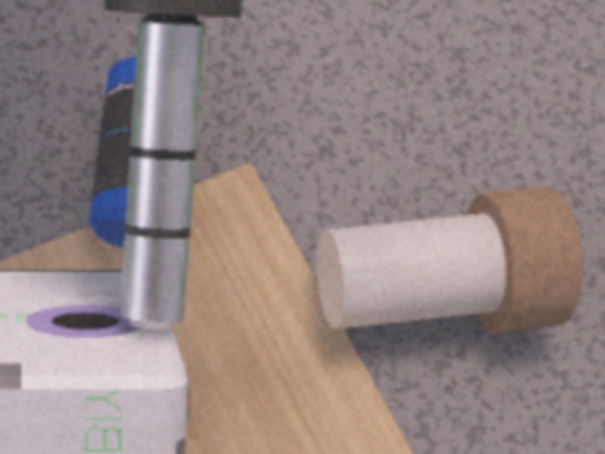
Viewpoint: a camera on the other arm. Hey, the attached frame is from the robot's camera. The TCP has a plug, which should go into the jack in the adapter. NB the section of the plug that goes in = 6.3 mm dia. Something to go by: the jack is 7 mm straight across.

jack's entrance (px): (85, 321)
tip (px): (151, 325)
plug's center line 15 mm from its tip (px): (161, 172)
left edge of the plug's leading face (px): (128, 323)
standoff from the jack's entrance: 1 mm
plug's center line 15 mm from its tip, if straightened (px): (154, 174)
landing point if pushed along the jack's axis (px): (151, 333)
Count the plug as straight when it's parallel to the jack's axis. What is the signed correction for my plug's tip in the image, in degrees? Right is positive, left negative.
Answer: 3°
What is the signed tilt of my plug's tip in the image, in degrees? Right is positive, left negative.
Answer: -3°
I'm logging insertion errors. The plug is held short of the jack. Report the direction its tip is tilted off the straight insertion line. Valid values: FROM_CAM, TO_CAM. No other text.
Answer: TO_CAM
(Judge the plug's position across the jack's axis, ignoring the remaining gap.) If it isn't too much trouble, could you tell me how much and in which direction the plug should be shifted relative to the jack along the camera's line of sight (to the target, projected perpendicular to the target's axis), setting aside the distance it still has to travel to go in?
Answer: 4 mm away from the camera
